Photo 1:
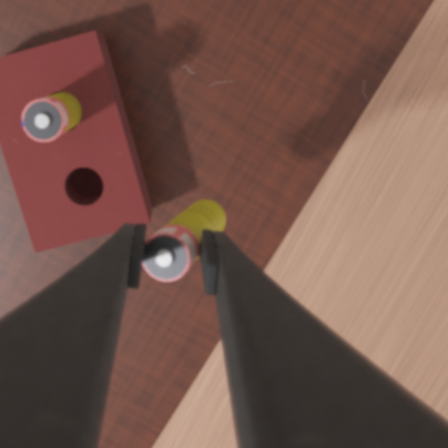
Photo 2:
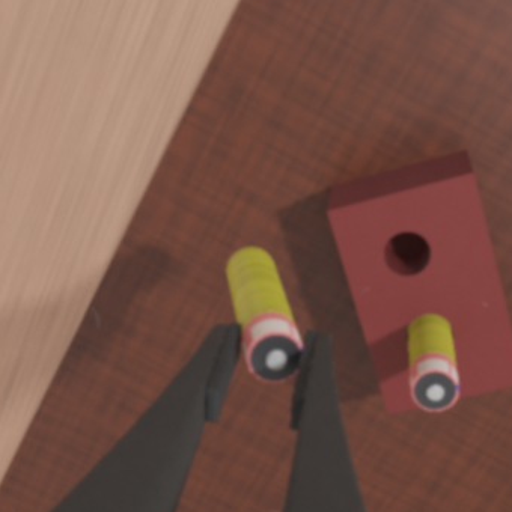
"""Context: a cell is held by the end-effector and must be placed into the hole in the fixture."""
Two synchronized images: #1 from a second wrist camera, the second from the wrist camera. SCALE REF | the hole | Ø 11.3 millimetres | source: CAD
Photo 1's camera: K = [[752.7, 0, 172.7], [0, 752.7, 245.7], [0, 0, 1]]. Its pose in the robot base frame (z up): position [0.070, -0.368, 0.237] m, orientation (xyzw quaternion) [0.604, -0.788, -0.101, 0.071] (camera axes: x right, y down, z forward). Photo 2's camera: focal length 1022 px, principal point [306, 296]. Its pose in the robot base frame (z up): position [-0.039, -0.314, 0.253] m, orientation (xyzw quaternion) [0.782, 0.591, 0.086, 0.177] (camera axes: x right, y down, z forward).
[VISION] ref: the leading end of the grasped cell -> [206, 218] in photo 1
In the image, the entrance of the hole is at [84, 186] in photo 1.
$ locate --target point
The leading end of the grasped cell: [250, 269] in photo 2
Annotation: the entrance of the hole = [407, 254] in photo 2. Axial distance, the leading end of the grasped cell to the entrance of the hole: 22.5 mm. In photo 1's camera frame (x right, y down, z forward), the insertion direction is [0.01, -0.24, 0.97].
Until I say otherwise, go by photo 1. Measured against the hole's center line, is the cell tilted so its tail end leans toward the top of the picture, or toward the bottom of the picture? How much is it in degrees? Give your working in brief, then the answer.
Leading end at [206, 218]
30 mm back along its center line: [180, 243]
If it were straight, that would be at [210, 247]
The difference has a component of 3.0 px toward the top of the picture
At about 4.35 px/mm, that's 3.0 / 4.35 = 0.7 mm
Its tail end leans asin(0.7 / 30) = 1° that way, so its leading end points toward the bottom of the picture
Answer: up, 1°
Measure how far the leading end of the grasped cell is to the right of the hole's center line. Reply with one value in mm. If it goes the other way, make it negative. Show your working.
Leading end at [206, 218], hole at [84, 186]
Gap along the axis ≈ 22.5 mm
Pushed straight in, it lands at [203, 202]
Its miss has a component of 119.8 px to the right
Scale that way ≈ 3.45 px/mm
Offset = 119.8 / 3.45 = 34.7 mm
Answer: 34.7
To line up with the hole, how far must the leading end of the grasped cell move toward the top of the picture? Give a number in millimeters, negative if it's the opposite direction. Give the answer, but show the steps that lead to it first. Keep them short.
Leading end at [206, 218], hole at [84, 186]
Gap along the axis ≈ 22.5 mm
Pushed straight in, it lands at [203, 202]
Its miss has a component of 15.9 px toward the bottom of the picture
Scale that way ≈ 3.41 px/mm
Offset = 15.9 / 3.41 = 4.7 mm
Answer: 4.7
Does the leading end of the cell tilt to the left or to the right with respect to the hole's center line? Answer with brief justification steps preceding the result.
Leading end at [206, 218]
30 mm back along its center line: [180, 243]
If it were straight, that would be at [210, 247]
The difference has a component of 30.3 px to the left
At about 4.49 px/mm, that's 30.3 / 4.49 = 6.7 mm
Its tail end leans asin(6.7 / 30) = 13° that way, so its leading end points to the right
Answer: right
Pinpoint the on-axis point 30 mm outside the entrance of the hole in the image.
[68, 206]
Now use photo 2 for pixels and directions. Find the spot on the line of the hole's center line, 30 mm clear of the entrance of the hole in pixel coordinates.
[409, 302]
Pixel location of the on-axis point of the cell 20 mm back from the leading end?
[260, 305]
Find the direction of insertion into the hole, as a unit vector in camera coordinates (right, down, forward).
[0.07, -0.38, 0.92]
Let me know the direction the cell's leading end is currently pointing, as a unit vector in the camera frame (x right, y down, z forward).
[-0.15, -0.39, 0.91]
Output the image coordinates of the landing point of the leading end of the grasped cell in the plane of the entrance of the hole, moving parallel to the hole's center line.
[262, 235]
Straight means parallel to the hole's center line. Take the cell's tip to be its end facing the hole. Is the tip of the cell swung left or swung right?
It's swung left.
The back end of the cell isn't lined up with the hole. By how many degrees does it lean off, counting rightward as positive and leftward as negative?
+13°
